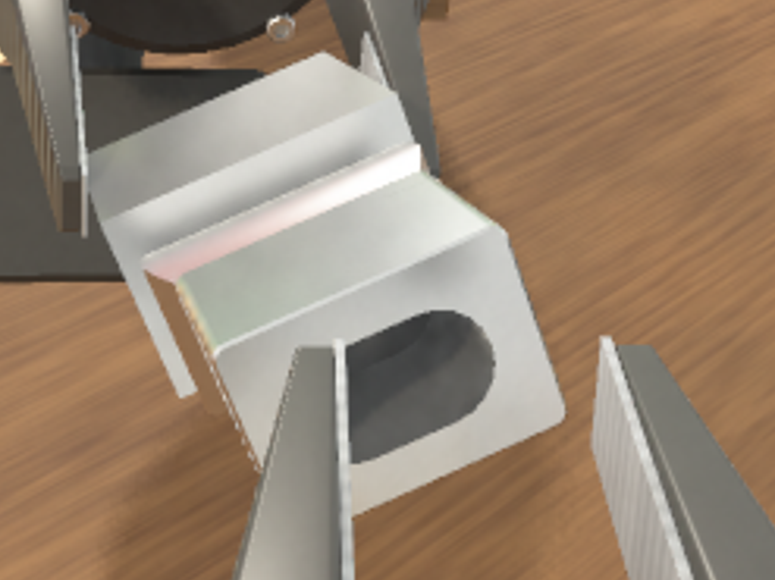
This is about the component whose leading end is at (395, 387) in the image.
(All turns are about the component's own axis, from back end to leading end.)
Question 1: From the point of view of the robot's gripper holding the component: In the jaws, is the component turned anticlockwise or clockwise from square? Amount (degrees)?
24° clockwise

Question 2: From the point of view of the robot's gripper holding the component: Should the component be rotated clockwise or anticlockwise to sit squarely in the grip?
Anticlockwise

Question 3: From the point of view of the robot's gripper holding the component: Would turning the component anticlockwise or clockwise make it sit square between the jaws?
Anticlockwise
